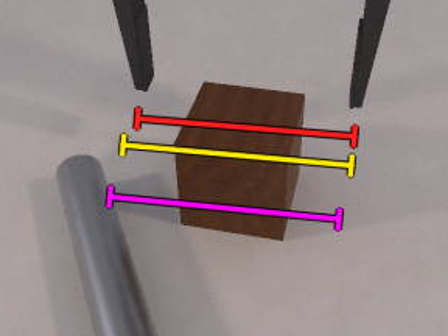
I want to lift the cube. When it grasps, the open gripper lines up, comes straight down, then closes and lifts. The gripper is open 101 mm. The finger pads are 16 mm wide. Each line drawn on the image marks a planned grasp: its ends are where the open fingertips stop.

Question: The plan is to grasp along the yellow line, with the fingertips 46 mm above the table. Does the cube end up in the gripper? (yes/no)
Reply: yes
